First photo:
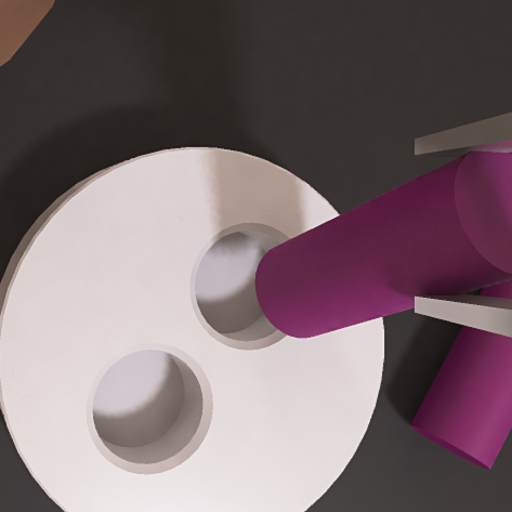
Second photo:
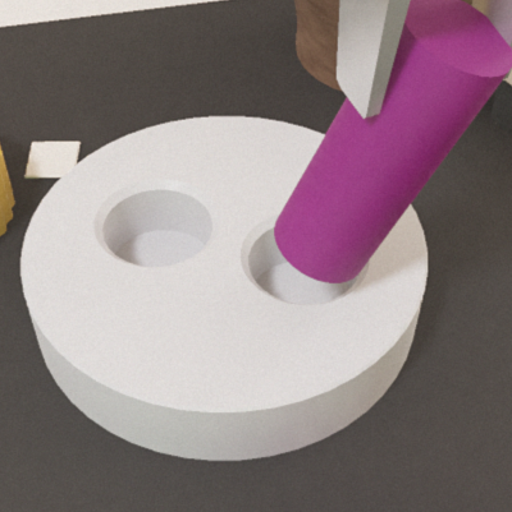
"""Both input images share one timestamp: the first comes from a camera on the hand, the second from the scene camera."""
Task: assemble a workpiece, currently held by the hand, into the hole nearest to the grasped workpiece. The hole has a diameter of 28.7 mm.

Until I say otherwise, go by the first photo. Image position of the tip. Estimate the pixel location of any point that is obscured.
(296, 290)
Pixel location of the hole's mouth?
(250, 286)
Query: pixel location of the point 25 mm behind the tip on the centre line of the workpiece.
(363, 264)
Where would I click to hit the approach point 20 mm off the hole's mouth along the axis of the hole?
(283, 292)
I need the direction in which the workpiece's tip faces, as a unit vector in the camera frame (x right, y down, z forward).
[-0.40, 0.29, 0.87]
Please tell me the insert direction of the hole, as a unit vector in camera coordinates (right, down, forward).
[-0.24, 0.00, 0.97]
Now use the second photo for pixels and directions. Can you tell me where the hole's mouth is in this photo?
(304, 255)
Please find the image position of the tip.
(320, 243)
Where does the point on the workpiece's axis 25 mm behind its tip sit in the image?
(366, 172)
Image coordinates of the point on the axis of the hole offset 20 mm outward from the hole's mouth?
(309, 197)
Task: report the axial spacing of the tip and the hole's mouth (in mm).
11.6
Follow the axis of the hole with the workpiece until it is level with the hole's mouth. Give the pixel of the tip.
(317, 275)
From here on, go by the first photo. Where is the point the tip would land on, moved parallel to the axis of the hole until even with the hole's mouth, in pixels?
(276, 286)
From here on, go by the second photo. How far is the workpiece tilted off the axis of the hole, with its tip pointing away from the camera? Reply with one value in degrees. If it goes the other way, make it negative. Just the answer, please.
1
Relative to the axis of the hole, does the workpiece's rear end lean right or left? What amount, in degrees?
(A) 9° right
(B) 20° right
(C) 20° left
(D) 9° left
B
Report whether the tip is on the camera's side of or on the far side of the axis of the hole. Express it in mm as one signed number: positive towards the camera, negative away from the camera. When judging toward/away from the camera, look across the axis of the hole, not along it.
6.4
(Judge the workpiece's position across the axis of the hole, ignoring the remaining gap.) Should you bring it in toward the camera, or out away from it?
Out away from it
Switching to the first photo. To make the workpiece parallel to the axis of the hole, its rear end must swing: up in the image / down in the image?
Down
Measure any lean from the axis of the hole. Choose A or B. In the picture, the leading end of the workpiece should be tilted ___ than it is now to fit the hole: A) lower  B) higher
B
